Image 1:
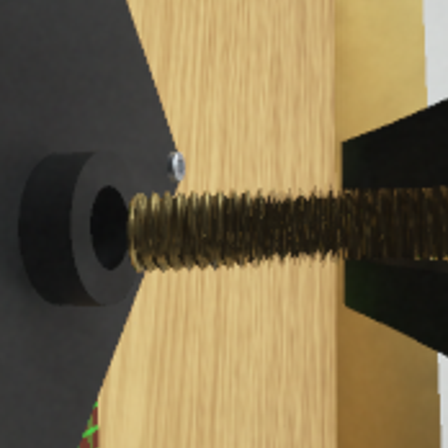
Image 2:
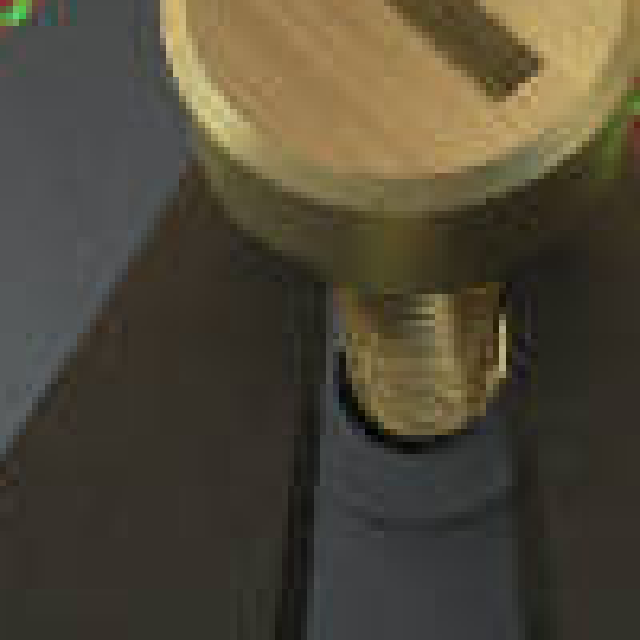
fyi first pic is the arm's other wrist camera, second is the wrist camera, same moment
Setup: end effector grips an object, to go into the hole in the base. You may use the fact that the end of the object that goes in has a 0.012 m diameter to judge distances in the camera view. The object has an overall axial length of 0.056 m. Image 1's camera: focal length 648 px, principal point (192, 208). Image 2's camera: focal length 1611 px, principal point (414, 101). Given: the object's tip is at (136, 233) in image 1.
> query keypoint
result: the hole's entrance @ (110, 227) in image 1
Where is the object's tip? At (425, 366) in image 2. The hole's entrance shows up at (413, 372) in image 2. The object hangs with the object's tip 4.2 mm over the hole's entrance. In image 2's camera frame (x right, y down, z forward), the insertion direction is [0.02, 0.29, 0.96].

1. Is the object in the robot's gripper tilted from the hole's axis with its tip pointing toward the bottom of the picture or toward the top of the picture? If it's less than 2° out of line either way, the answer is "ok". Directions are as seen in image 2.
Down

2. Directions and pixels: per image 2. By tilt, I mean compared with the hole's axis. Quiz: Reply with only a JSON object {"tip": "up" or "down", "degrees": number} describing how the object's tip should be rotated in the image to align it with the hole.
{"tip": "up", "degrees": 10.6}

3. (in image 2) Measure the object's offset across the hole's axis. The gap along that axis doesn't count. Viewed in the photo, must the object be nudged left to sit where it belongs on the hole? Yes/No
Yes
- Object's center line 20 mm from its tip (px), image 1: (272, 227)
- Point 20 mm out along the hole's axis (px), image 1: (239, 223)
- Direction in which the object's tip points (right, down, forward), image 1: [-0.99, 0.05, 0.16]
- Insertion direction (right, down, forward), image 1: [-0.94, 0.04, 0.34]
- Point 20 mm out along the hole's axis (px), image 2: (408, 332)
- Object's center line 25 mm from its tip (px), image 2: (418, 239)
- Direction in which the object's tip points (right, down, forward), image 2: [0.02, 0.47, 0.88]
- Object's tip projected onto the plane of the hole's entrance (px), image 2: (425, 373)
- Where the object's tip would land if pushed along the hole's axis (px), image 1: (110, 233)

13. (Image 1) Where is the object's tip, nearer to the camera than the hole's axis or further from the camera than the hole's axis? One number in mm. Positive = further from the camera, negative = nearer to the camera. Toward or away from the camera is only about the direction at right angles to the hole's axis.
-0.1
